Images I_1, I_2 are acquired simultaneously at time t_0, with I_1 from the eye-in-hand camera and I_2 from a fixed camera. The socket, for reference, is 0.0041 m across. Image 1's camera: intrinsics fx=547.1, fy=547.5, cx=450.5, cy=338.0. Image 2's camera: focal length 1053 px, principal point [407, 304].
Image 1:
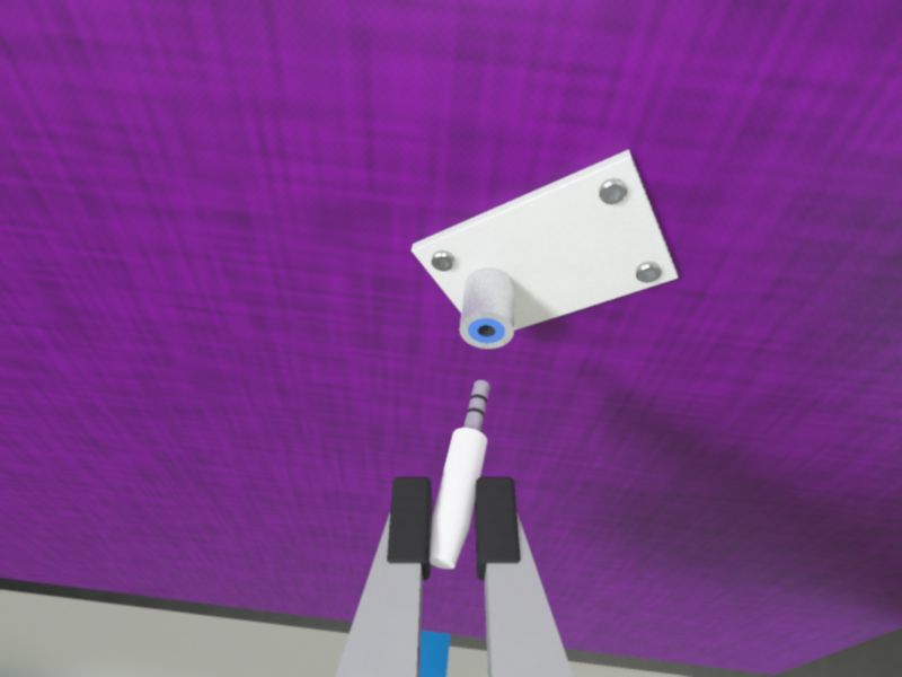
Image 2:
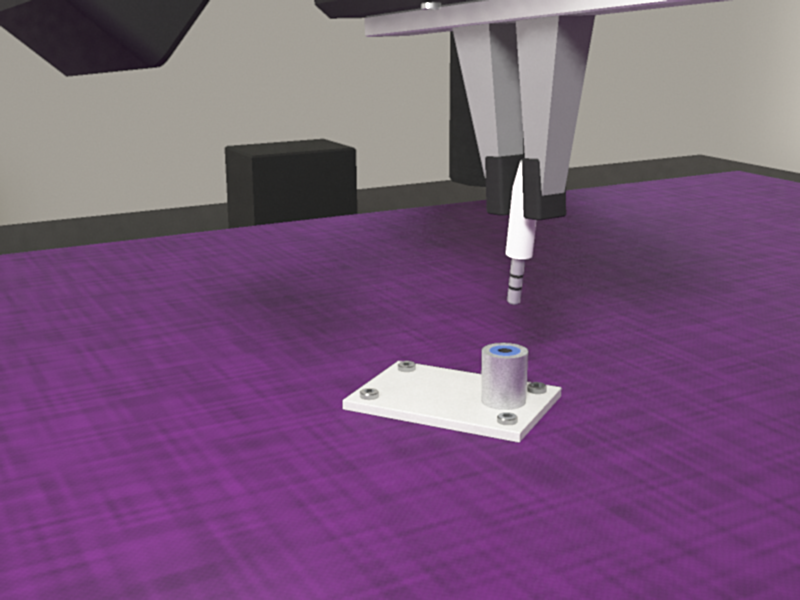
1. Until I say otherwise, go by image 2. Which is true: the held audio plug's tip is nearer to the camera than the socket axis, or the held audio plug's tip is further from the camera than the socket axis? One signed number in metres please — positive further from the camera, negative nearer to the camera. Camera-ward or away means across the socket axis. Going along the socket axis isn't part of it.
0.002
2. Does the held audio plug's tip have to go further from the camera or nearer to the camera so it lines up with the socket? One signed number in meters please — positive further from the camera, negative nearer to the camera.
-0.002
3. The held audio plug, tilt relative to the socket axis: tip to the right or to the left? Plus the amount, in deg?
4 degrees left
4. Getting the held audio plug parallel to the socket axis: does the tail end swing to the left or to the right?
left
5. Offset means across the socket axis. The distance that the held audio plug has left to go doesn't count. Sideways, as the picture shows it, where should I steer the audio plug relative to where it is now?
Further left
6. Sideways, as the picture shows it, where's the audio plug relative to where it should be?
Too far right
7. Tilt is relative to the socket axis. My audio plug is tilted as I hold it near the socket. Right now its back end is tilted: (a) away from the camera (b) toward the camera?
b
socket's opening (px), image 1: [486, 330]
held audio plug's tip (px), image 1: [482, 383]
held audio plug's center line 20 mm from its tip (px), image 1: [464, 464]
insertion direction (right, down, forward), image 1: [0.10, -0.75, 0.66]
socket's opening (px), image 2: [504, 350]
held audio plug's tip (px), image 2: [513, 302]
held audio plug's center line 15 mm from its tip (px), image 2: [519, 250]
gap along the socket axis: 0.013 m
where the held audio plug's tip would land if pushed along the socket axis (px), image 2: [512, 348]
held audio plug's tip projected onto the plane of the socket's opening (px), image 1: [485, 338]
